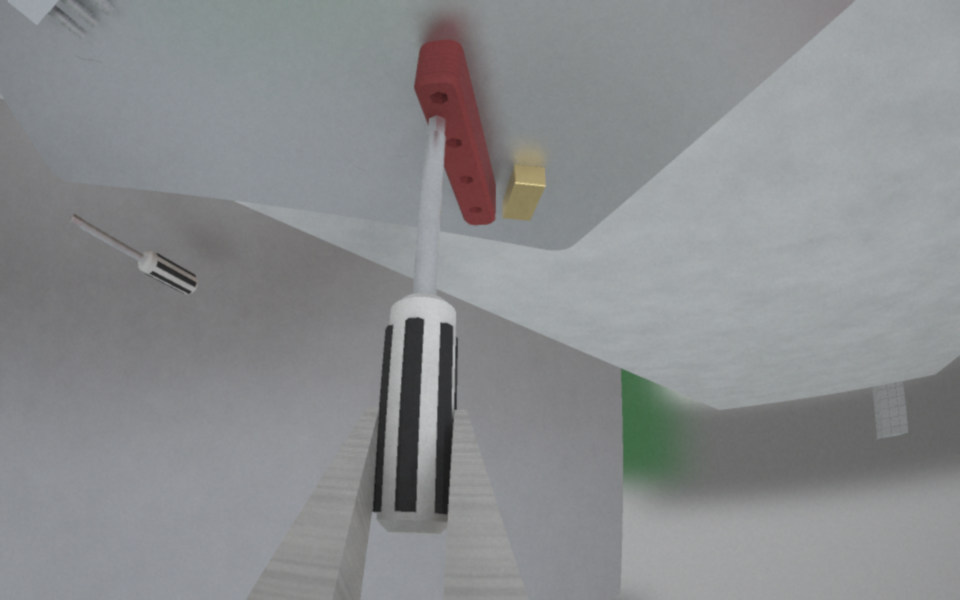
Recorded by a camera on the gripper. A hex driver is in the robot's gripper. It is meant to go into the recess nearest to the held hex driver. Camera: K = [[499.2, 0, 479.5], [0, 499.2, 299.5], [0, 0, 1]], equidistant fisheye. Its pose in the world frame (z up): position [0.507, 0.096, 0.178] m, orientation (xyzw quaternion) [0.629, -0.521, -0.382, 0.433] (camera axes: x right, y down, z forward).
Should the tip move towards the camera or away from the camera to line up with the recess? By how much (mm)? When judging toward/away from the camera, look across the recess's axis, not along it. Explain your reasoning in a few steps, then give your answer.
Tip at (437, 121), recess at (439, 98)
Gap along the axis ≈ 3.5 mm
Pushed straight in, it lands at (438, 114)
Its miss has a component of 16.9 px away from the camera
Scale that way ≈ 1.62 px/mm
Offset = 16.9 / 1.62 = 10.4 mm
Answer: 10.4 mm towards

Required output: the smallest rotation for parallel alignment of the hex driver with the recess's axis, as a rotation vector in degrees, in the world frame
[0, -9, 0]

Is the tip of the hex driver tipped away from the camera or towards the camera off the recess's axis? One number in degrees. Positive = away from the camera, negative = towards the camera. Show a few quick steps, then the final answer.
If it were straight, the hex driver would be seen about 50° from end-on
It's seen about 41° from end-on
Its tail end leans 50 - 41 = 9° towards the camera, so its tip points away from the camera
Answer: 9

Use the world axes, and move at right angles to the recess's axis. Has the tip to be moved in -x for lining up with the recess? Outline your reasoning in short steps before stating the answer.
Move right ≈ -0.2 mm, along [0.03, -1.00, 0.00]
Move away from the camera ≈ -10.4 mm, along [-1.00, -0.03, 0.00]
x: -0.2 × 0.03 + -10.4 × -1.0 = 10.4 mm
Answer: no

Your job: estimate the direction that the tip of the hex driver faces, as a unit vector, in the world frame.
[-0.16, 0.00, -0.99]

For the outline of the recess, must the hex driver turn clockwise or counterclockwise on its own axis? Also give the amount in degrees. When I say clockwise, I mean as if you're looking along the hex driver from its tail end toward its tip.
10° counterclockwise

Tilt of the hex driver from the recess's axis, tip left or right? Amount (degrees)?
0°
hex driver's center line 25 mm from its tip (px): (433, 165)
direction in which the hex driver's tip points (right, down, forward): [0.00, -0.88, 0.48]
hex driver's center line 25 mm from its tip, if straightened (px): (432, 171)
